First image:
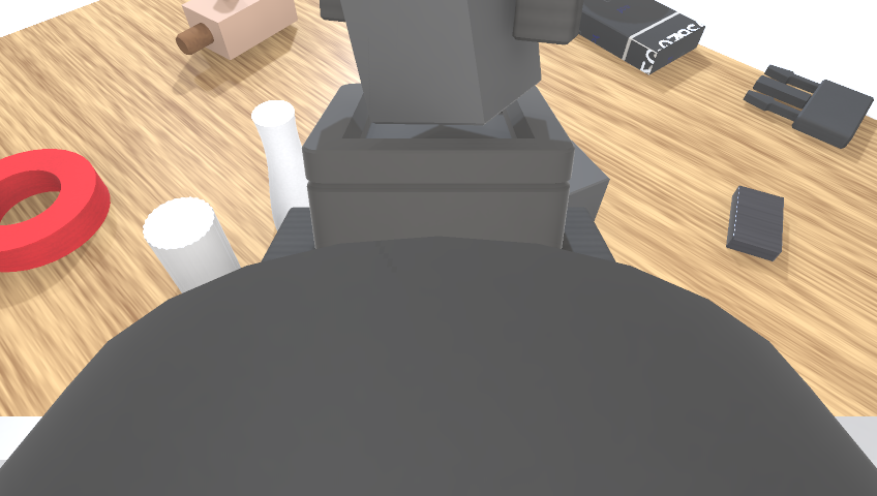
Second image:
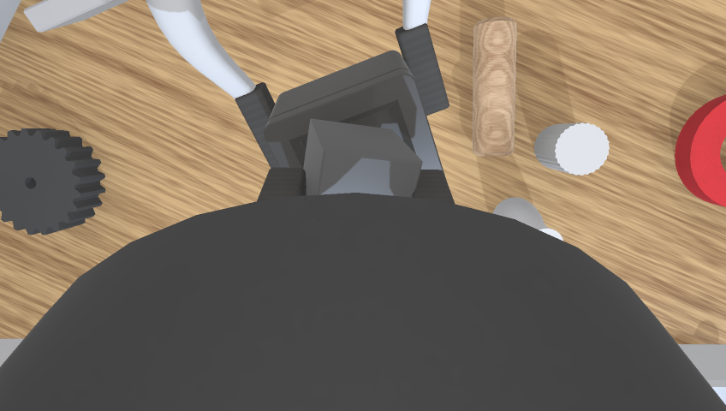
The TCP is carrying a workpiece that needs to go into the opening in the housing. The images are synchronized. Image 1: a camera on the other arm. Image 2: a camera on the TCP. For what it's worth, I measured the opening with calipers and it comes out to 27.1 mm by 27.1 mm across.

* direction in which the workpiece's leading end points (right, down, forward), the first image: [0.18, 0.85, 0.50]
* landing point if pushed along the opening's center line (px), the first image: [457, 118]
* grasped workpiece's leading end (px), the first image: [458, 103]
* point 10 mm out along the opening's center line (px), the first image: [438, 54]
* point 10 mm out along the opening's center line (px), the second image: [364, 186]
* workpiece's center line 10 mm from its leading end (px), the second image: [351, 176]
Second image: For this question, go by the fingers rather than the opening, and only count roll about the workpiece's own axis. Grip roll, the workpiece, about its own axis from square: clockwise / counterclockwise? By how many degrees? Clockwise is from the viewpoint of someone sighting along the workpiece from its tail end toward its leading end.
9.9° clockwise
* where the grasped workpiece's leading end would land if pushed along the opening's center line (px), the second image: [344, 158]
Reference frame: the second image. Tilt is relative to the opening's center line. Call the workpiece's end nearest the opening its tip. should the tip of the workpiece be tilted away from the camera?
no
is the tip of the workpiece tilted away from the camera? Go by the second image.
yes
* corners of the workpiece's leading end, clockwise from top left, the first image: [375, 123], [438, 86], [537, 83], [483, 125]
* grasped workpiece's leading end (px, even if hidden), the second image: [344, 162]
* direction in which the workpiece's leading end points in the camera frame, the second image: [-0.21, -0.43, 0.88]
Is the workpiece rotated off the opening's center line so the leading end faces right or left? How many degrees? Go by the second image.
9.9° left
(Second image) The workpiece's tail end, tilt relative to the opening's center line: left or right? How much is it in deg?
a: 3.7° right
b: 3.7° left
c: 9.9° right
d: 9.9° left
c
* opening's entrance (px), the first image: [438, 110]
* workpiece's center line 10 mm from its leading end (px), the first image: [448, 44]
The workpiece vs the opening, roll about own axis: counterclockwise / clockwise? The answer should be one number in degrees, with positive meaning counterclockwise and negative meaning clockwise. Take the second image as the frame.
-31.7
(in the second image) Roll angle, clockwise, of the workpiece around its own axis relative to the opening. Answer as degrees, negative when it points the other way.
31.7
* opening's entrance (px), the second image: [362, 169]
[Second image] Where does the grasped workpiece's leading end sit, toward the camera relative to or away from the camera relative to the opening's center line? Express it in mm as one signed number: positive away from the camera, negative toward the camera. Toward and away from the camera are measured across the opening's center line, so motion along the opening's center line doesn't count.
-3.7
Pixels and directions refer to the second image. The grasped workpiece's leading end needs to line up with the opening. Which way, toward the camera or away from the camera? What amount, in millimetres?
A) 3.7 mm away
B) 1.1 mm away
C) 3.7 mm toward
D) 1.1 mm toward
A
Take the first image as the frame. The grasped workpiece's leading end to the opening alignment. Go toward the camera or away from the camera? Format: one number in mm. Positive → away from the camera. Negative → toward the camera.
4.9
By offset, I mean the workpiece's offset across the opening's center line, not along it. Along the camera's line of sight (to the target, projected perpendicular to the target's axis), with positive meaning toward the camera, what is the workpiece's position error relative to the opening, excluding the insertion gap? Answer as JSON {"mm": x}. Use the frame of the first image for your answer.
{"mm": 4.9}
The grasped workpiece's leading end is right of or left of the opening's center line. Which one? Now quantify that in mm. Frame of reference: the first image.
3.6 mm right
